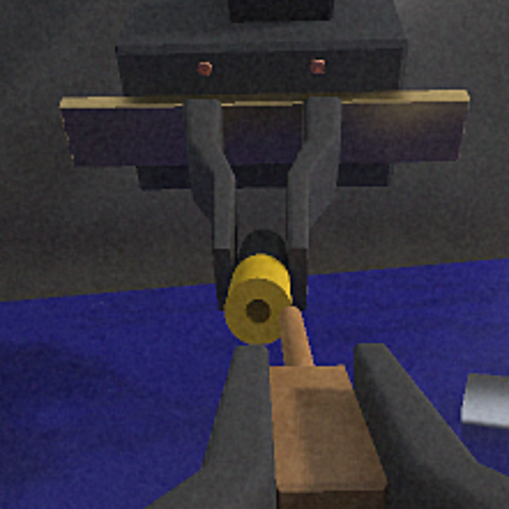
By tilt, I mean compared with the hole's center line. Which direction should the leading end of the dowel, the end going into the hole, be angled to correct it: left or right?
right
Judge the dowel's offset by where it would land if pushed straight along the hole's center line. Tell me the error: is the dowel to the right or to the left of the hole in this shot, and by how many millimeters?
To the right, 6.4 millimeters
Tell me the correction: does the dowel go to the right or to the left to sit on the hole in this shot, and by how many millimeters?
To the left, 6.4 millimeters
